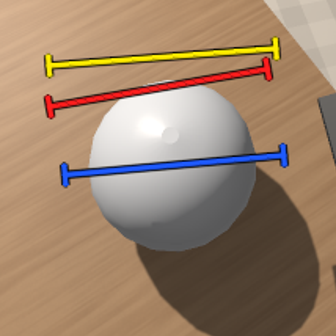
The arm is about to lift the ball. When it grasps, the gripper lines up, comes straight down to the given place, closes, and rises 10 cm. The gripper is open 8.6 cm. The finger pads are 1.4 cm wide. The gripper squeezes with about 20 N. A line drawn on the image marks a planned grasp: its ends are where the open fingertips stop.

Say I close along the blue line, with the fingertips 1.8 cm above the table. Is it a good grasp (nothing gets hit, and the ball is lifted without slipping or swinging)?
Yes
